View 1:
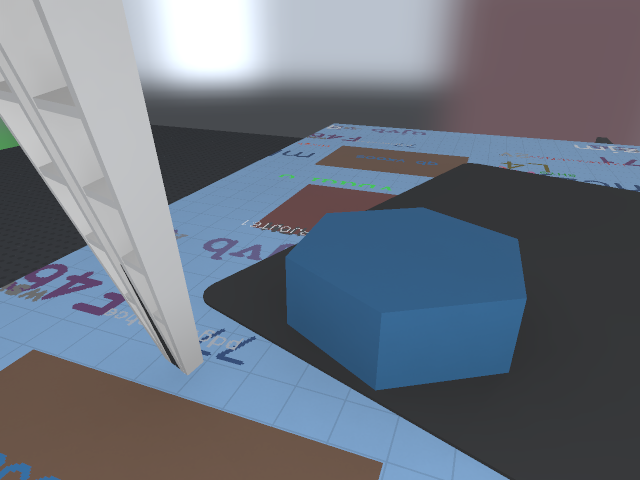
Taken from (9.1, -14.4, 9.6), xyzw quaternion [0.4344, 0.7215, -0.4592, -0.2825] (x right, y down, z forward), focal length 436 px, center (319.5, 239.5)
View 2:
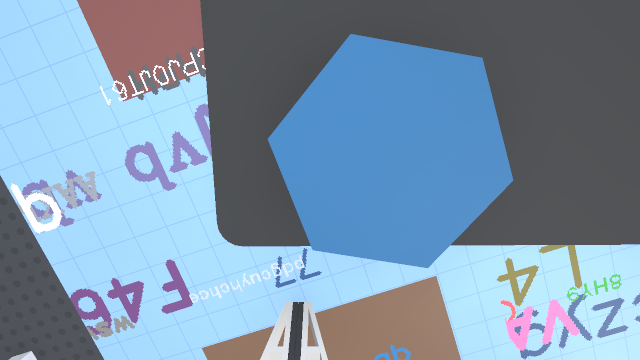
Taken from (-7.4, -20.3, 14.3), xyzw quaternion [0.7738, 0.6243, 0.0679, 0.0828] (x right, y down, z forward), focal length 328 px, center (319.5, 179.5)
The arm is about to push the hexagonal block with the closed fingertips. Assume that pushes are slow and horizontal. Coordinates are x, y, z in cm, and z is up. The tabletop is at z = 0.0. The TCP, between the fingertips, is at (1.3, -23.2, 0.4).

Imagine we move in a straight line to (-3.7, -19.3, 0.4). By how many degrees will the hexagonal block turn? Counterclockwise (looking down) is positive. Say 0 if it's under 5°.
0

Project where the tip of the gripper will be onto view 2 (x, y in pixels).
(359, 187)

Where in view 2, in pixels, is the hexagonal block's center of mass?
(384, 154)

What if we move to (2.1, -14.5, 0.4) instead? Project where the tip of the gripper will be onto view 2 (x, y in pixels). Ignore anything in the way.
(484, 284)
